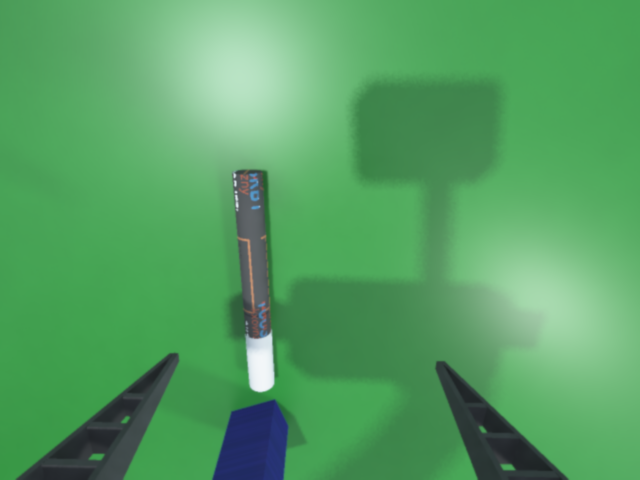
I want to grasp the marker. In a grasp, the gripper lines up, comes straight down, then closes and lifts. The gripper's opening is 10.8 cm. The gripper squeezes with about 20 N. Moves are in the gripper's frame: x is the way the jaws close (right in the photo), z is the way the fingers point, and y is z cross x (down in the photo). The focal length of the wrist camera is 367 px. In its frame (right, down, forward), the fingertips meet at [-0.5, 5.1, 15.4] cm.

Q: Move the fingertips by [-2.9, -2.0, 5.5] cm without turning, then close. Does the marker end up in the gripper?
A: No.

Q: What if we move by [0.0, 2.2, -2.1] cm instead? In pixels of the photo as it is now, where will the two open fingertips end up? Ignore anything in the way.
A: [164, 438] and [443, 446]

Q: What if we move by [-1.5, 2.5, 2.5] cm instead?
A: [170, 366] and [383, 372]

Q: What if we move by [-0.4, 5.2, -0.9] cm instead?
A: [171, 466] and [414, 472]

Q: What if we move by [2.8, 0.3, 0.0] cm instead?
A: [245, 363] and [499, 371]

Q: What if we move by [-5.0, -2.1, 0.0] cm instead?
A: [46, 307] and [320, 316]

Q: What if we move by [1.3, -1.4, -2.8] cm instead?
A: [183, 376] and [505, 385]

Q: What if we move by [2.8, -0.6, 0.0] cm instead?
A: [245, 346] and [504, 354]
